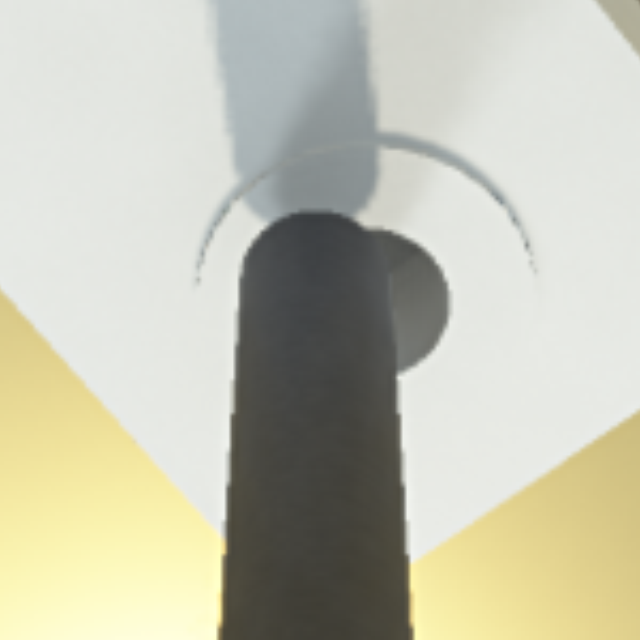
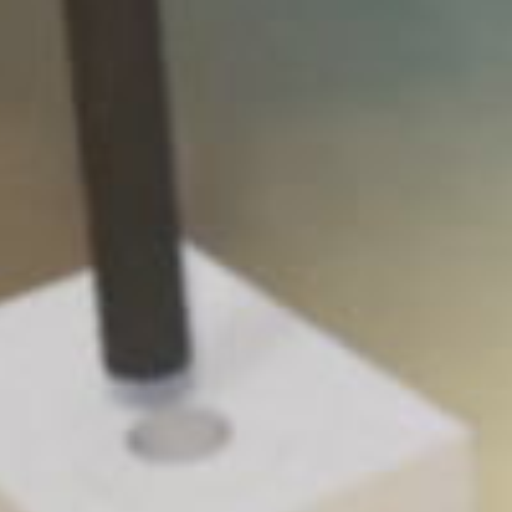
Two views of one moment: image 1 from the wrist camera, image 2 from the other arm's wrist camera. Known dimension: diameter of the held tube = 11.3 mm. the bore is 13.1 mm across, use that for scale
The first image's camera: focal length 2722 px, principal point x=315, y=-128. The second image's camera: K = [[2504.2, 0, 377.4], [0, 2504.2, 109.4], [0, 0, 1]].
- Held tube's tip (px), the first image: x=315, y=280
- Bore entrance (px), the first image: x=366, y=304
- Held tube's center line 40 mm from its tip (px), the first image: x=315, y=572
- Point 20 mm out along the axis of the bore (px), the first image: x=371, y=432
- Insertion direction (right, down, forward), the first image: [0.00, -0.30, 0.95]
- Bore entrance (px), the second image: x=179, y=435
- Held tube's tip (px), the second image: x=147, y=359
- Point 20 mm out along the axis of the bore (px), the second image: x=165, y=291
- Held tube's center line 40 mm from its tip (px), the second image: x=116, y=61
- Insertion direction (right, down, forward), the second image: [0.05, 0.91, 0.42]
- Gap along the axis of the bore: 7.5 mm
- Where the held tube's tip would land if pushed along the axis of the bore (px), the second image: x=152, y=411
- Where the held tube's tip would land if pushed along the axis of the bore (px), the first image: x=315, y=237
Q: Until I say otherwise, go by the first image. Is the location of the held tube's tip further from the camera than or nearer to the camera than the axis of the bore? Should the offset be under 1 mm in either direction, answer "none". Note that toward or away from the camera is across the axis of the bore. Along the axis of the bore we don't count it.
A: Nearer
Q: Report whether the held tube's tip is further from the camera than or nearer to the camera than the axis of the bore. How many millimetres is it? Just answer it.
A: Nearer, 5.8 mm
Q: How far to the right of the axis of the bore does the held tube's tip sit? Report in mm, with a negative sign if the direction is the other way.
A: -3.8
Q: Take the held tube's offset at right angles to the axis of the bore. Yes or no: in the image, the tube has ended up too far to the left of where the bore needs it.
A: Yes
